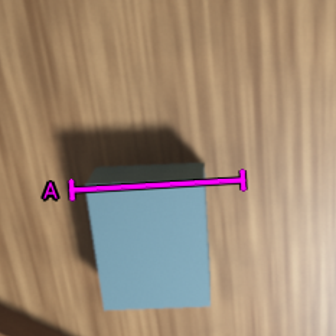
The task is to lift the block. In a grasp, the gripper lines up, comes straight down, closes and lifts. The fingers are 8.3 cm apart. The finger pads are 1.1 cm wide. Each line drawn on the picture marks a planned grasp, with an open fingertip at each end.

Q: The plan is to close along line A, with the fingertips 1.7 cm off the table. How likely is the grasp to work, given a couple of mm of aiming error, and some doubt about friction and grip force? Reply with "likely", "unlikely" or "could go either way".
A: likely
